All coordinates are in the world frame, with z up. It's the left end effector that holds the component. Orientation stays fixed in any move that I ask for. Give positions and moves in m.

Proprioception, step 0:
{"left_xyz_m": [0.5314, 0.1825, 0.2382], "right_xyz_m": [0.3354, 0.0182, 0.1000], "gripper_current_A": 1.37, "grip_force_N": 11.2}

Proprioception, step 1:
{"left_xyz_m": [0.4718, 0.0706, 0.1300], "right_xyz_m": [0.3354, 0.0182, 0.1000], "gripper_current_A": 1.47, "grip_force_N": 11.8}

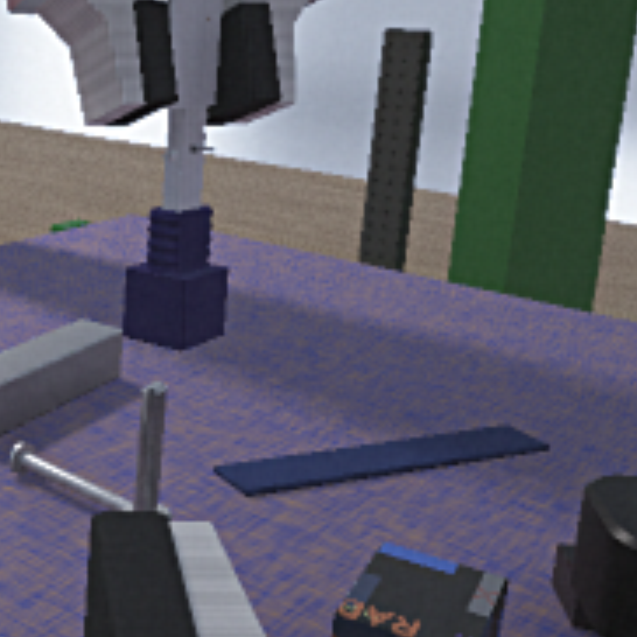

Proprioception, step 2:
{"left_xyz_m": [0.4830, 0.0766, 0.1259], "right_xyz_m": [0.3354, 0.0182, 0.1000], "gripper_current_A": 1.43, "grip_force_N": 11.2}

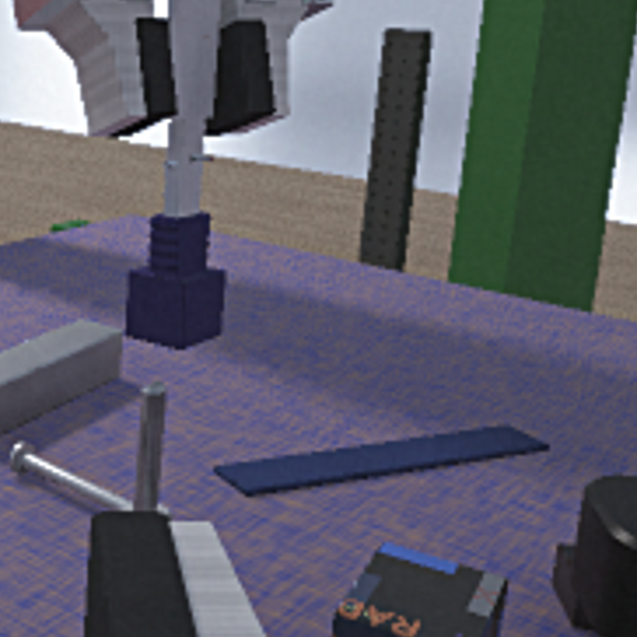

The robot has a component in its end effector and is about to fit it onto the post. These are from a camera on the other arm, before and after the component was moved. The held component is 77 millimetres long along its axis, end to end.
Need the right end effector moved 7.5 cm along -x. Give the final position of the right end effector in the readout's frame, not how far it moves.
[0.2604, 0.0182, 0.1000]
